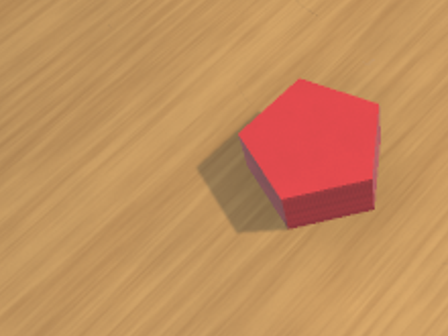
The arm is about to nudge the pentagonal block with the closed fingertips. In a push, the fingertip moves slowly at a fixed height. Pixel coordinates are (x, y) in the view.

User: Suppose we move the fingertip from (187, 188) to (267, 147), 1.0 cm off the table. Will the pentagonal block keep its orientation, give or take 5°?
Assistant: No.
